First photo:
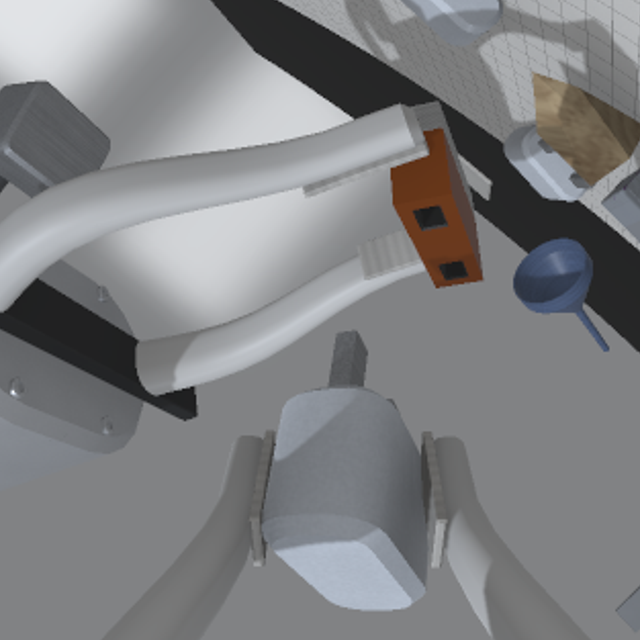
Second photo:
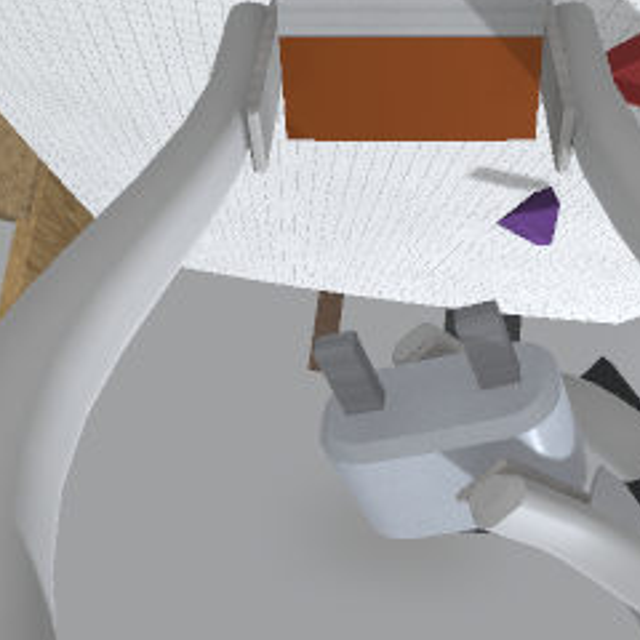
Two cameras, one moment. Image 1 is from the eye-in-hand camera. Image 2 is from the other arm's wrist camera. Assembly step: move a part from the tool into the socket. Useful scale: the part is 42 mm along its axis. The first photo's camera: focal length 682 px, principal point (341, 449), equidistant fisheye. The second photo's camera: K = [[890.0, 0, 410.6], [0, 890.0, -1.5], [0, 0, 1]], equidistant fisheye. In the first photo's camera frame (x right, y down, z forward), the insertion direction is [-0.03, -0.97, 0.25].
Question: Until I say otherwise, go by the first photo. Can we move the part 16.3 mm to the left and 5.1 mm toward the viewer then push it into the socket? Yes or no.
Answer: No. That move goes the wrong way. Tilt the part's tail end 6° to the right and 17° away from the viewer, pivoting on its tip. Move the part 16.3 mm to the right and 5.1 mm toward the viewer. Then guide it straight in.

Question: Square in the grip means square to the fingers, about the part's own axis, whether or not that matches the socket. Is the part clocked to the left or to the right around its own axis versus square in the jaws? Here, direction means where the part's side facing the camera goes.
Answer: Left

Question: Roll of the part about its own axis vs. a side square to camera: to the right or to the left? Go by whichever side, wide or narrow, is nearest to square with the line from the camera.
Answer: Left

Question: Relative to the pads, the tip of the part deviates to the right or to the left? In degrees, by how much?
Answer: 6° right

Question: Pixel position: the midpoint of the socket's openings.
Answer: (443, 246)

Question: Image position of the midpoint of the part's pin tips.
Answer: (371, 375)

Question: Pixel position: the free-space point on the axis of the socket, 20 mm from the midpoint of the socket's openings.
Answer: (452, 334)

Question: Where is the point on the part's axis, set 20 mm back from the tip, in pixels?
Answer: (361, 462)

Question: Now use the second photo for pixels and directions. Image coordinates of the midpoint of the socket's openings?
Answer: (411, 120)

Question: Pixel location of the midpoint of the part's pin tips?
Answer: (402, 326)

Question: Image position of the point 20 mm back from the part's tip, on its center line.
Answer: (441, 411)

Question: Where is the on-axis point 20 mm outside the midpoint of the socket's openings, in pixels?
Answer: (411, 226)

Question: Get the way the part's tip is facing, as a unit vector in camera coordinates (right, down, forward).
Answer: [-0.31, -0.89, -0.35]

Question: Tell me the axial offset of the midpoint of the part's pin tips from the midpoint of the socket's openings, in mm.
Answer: 25.5

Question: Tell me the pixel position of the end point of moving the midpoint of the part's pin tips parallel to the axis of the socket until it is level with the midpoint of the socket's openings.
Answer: (401, 188)

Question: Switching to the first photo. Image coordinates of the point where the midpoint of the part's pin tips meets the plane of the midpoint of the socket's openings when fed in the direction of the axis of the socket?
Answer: (366, 263)
